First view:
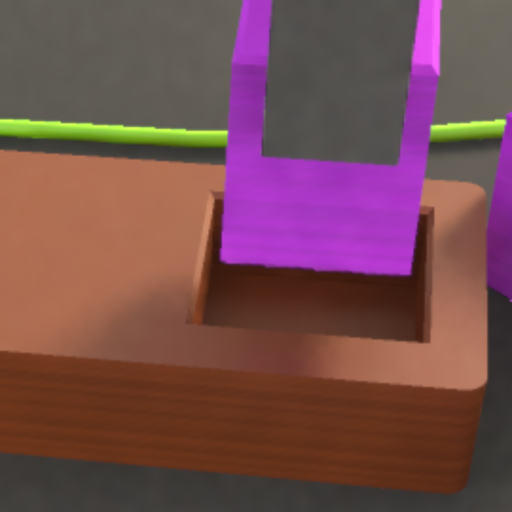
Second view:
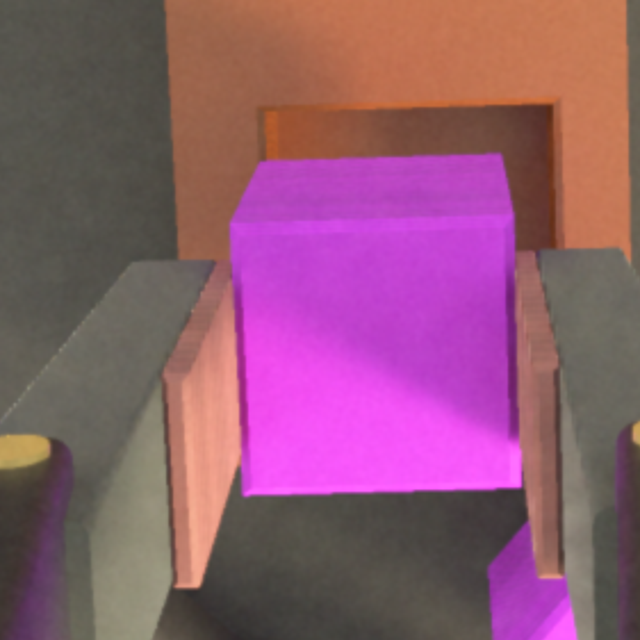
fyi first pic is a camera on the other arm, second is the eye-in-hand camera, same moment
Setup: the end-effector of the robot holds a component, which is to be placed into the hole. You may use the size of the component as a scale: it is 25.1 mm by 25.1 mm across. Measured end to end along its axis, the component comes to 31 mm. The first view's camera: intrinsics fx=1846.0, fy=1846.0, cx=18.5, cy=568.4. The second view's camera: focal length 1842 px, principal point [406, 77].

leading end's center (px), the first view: [319, 221]
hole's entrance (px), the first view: [314, 263]
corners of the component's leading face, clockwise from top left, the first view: [242, 170], [406, 181], [402, 276], [227, 263]
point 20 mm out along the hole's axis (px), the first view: [326, 141]
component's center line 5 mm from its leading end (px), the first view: [322, 190]
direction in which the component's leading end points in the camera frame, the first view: [0.03, 0.71, 0.70]
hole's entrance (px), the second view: [413, 250]
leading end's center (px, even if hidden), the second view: [385, 272]
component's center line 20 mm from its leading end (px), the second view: [379, 324]
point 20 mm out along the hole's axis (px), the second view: [410, 297]
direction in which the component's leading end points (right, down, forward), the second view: [0.01, -0.14, 0.99]
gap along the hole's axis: 9.1 mm
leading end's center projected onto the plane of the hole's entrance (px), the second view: [387, 252]
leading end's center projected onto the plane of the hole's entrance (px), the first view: [314, 275]
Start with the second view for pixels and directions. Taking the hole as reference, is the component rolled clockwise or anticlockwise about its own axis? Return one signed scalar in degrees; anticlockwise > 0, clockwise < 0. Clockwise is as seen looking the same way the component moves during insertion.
0
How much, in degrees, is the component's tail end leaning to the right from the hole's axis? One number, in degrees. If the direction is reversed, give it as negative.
0
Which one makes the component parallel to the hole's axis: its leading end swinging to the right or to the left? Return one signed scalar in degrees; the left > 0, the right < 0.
0
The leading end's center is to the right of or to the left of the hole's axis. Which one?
left
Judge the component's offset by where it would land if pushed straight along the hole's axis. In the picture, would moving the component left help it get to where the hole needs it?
No
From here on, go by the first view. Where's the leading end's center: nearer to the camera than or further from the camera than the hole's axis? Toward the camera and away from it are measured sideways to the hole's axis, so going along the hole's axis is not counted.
nearer
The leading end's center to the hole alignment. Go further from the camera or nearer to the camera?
further
